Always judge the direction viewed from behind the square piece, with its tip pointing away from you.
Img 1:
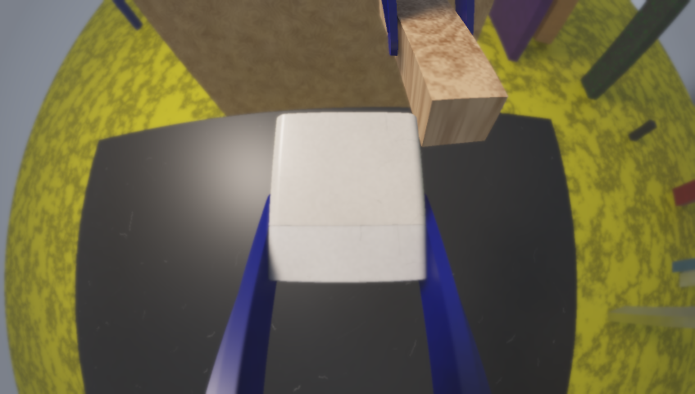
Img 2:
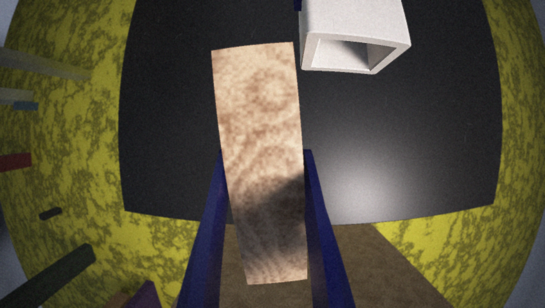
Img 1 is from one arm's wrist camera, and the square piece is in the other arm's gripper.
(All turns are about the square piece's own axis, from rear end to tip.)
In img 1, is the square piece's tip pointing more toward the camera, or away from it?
toward

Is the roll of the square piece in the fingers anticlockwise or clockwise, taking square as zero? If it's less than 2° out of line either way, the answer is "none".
none
